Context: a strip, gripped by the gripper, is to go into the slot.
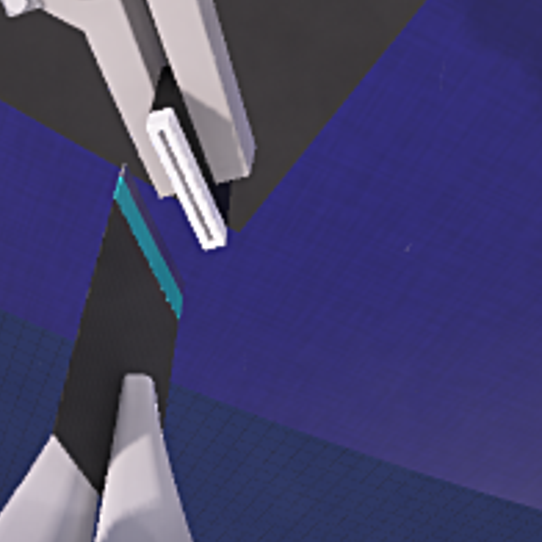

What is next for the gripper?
Shift the strip 5 mm right and 7 mm farther from the camera. Then slide it straight in.

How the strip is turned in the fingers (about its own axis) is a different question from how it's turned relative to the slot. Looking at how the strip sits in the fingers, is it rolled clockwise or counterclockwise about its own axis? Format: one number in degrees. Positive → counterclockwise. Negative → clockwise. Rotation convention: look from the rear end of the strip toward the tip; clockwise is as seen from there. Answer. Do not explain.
+16
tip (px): [155, 226]
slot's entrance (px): [186, 189]
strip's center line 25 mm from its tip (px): [135, 323]
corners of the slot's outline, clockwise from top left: [157, 132], [163, 131], [214, 241], [209, 242]
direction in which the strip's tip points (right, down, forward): [-0.06, -0.51, 0.86]
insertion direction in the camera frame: [-0.07, -0.52, 0.85]
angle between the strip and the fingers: 1°
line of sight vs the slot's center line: 37°
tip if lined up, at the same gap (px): [175, 260]
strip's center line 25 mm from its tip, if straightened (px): [136, 325]
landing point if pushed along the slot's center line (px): [169, 157]
